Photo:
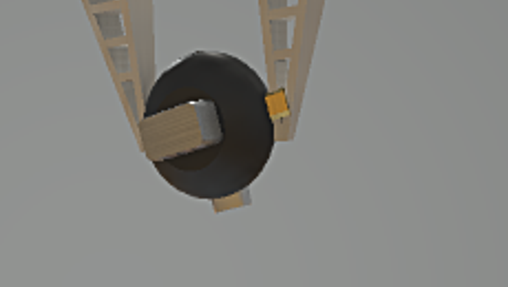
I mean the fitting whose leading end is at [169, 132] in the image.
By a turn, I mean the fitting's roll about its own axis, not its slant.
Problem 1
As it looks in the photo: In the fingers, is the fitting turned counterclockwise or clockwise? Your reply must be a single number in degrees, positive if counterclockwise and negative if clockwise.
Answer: 11

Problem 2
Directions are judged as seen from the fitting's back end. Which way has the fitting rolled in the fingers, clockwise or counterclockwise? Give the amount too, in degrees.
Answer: clockwise, 11°

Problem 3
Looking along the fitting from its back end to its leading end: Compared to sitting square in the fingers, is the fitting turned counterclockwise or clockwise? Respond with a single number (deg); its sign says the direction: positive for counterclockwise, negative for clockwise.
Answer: -11
